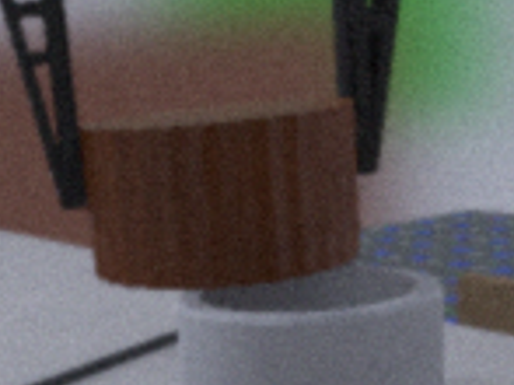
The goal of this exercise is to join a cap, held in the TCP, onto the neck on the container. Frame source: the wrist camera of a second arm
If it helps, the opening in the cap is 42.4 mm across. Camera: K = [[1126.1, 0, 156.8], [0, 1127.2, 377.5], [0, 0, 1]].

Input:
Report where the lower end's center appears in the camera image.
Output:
(226, 260)
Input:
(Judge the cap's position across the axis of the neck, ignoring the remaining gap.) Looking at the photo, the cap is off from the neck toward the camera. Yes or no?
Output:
No
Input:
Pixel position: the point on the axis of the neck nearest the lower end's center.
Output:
(306, 282)
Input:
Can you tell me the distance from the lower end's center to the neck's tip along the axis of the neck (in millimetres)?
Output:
1.0 mm
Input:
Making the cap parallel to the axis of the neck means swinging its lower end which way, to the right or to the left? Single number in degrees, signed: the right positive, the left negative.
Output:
-1
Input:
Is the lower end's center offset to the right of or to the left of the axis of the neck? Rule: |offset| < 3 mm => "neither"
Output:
Left
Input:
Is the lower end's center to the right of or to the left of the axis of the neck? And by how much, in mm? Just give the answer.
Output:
Left, 12.9 mm
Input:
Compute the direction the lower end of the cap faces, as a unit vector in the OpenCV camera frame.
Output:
[0.10, 0.95, 0.28]
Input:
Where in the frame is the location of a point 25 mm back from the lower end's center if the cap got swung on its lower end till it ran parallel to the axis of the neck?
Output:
(216, 117)
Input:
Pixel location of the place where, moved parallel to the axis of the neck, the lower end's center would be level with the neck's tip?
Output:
(227, 265)
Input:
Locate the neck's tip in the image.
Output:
(306, 288)
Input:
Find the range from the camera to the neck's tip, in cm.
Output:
17.8 cm
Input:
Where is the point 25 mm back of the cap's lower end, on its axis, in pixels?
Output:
(214, 117)
